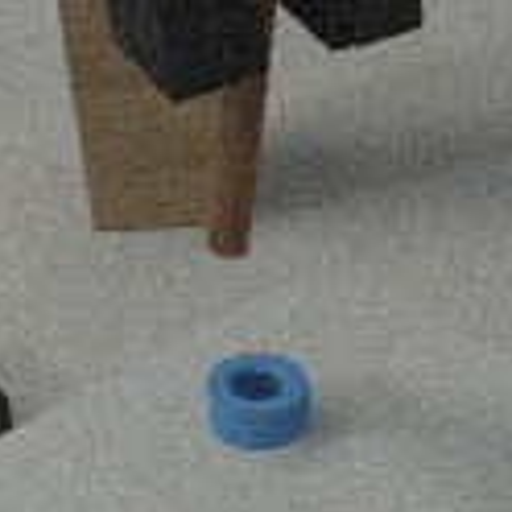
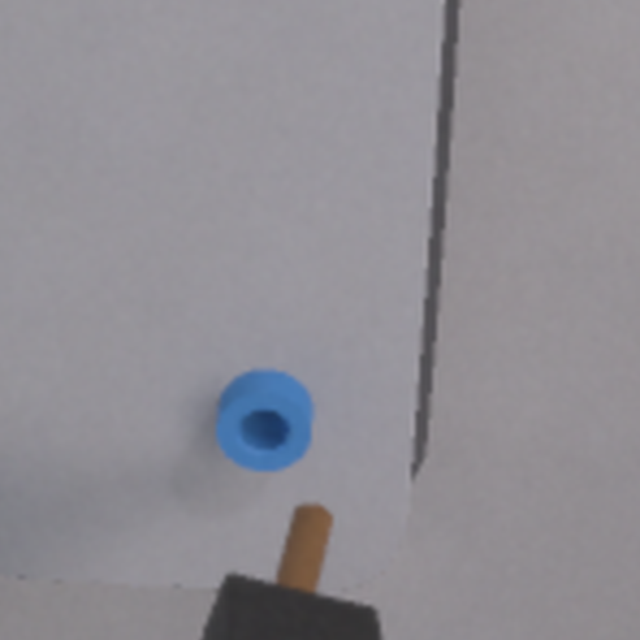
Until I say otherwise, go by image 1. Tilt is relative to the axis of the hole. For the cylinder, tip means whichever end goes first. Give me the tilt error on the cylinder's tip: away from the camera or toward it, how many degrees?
Away from the camera, 4°

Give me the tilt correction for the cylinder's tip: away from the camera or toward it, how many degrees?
Toward the camera, 4°

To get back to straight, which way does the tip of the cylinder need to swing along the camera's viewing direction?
Toward the camera

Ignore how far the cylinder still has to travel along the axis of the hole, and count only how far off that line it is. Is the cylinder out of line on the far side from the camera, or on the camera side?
On the far side from the camera, 5.3 mm.

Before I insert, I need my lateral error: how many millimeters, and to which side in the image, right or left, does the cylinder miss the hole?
2.4 mm, left

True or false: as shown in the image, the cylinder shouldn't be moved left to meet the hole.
True

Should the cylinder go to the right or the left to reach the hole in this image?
The right

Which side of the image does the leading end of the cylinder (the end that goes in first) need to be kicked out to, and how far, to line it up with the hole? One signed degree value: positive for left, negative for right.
-7°

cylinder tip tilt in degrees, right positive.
-7
